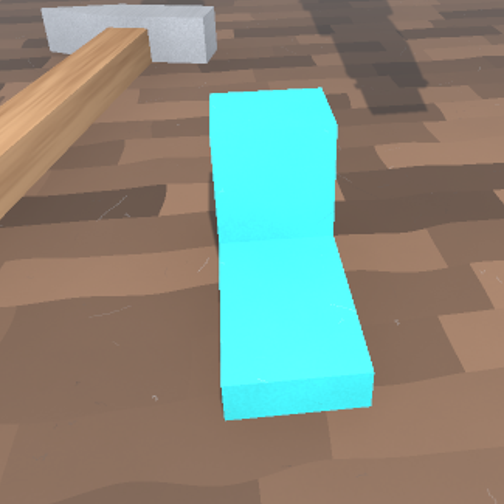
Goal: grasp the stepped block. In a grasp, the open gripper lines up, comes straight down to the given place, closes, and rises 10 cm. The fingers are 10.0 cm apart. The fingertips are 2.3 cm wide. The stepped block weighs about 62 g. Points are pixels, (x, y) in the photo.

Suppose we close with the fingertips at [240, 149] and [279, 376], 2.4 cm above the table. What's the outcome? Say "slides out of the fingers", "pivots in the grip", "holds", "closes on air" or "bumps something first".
holds
